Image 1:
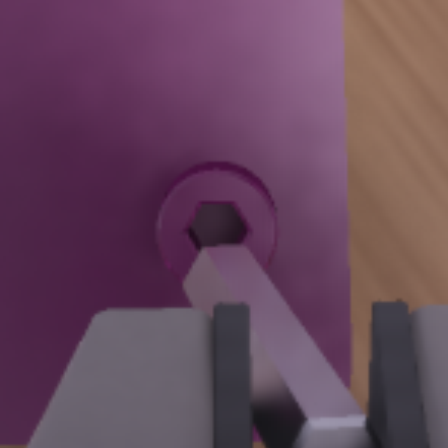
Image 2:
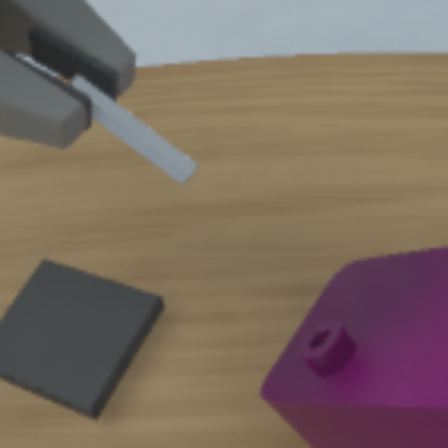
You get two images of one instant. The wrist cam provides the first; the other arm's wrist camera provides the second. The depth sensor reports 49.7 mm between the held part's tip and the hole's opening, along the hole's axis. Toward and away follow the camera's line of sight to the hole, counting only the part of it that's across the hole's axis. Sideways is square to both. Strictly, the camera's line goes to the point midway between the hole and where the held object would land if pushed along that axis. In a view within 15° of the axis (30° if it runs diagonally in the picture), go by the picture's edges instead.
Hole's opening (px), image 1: [217, 232]
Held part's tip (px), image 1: [223, 281]
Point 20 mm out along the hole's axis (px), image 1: [215, 274]
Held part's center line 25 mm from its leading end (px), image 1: [312, 429]
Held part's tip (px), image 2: [190, 174]
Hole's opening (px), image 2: [318, 338]
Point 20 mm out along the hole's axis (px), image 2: [265, 277]
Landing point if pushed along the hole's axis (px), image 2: [332, 340]
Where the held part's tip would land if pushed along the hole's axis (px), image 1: [224, 175]

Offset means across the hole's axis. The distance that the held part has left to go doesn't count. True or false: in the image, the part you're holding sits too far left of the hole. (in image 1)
False

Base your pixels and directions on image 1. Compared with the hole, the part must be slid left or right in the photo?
Left

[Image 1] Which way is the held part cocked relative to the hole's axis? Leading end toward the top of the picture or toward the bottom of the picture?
Up

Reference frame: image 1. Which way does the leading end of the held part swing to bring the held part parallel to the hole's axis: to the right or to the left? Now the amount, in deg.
Right, 10 degrees

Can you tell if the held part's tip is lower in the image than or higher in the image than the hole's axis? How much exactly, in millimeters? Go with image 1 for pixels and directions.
Higher, 5.5 mm

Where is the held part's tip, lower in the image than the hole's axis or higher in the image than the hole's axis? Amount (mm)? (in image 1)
Higher, 5.5 mm

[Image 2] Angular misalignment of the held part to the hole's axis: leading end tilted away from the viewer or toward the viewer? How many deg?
Away, 1 degree

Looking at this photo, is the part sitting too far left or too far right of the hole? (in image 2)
It's sitting too far right.
